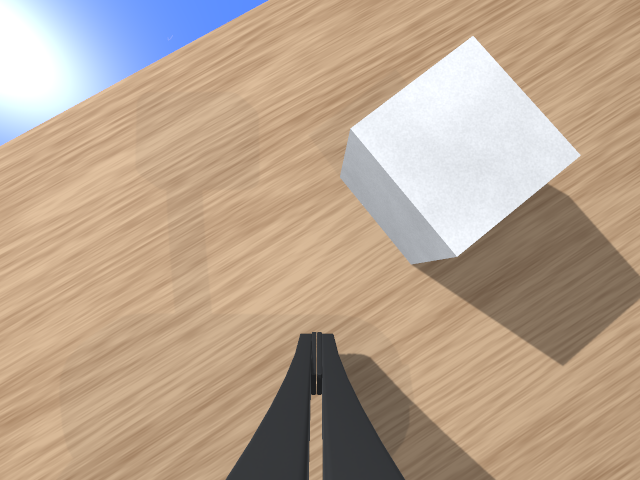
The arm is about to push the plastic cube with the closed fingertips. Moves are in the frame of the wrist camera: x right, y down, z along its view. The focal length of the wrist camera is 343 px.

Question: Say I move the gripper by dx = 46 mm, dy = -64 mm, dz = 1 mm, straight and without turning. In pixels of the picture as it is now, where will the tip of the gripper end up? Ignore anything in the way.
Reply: [424, 189]

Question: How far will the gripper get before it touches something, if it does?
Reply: About 51 mm

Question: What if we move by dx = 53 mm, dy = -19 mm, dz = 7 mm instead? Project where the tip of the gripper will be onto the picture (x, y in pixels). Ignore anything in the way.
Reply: [436, 294]
